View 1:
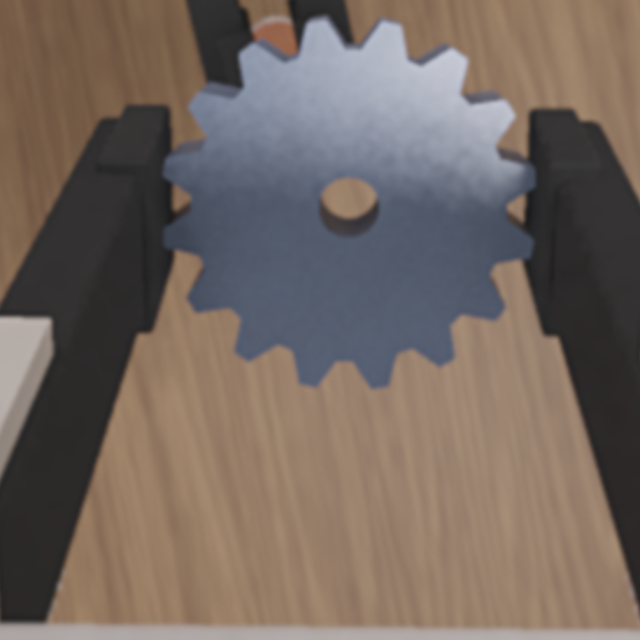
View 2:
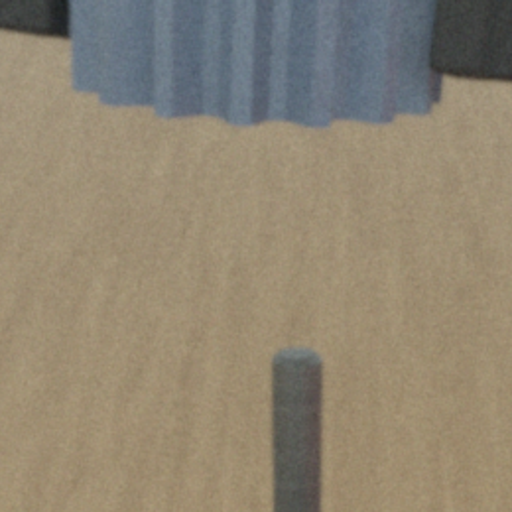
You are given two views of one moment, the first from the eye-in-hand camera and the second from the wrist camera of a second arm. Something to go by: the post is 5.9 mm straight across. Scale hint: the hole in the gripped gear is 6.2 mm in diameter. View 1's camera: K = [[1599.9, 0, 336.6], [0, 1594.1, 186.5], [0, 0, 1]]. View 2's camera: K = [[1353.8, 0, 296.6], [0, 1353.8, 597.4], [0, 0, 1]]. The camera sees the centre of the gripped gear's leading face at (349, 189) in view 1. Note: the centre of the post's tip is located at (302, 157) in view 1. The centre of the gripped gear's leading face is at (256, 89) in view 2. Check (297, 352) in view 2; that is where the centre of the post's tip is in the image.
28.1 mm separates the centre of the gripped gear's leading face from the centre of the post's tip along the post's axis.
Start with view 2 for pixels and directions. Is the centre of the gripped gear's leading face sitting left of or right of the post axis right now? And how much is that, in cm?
0.42 cm left
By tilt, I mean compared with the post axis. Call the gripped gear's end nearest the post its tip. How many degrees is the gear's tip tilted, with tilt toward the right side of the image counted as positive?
-3°
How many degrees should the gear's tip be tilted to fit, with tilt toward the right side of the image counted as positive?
3°
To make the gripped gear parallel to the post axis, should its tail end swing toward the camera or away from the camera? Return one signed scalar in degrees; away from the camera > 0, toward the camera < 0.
4
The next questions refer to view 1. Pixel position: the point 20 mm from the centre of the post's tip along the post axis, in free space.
(308, 188)
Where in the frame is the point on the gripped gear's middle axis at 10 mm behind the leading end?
(348, 203)
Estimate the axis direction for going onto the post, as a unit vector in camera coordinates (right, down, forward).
[-0.06, -0.19, 0.98]
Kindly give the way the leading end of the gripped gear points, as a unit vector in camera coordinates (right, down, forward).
[0.01, -0.14, 0.99]
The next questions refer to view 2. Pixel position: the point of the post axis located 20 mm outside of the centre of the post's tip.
(297, 169)
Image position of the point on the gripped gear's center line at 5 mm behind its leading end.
(258, 37)
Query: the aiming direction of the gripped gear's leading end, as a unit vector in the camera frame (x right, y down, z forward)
[-0.06, 0.86, 0.50]
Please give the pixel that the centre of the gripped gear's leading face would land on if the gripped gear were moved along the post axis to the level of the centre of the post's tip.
(259, 353)
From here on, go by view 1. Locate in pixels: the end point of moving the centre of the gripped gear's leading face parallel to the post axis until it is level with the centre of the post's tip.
(333, 146)
